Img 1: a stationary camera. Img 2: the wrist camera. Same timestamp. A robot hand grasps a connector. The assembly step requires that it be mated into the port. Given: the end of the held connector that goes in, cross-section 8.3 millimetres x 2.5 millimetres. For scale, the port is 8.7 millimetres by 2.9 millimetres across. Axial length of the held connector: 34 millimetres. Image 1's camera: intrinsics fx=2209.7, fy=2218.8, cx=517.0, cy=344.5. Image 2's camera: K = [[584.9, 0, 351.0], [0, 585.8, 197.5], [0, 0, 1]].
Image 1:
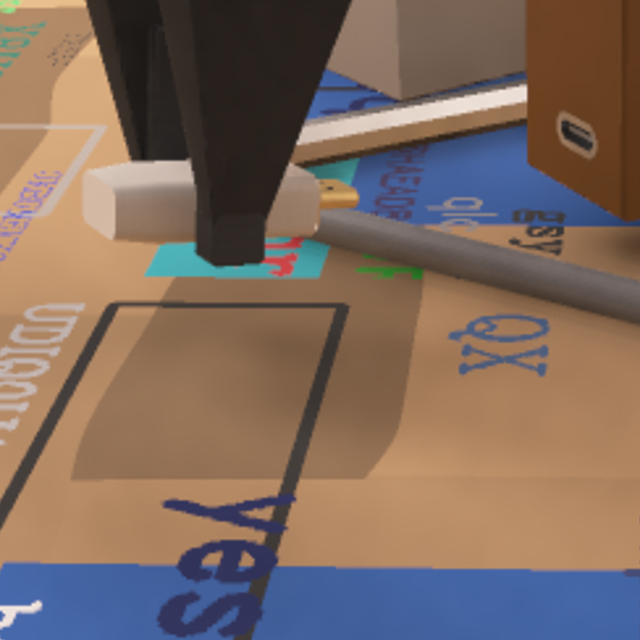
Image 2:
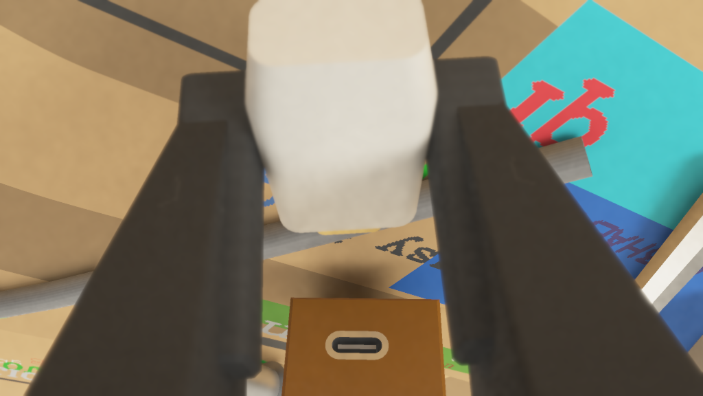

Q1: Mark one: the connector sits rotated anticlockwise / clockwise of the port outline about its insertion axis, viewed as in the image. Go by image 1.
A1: anticlockwise

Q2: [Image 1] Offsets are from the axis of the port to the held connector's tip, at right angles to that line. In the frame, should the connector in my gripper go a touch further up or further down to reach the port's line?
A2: up

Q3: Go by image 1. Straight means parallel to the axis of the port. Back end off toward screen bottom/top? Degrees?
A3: Toward screen top, 8°

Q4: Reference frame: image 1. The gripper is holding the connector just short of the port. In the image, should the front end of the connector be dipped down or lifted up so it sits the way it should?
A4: up

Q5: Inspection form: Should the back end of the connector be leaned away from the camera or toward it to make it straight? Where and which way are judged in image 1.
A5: The back end should be leaned 3° away from the camera.

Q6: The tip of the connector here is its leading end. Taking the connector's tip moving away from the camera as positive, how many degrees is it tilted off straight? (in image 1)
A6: 3°
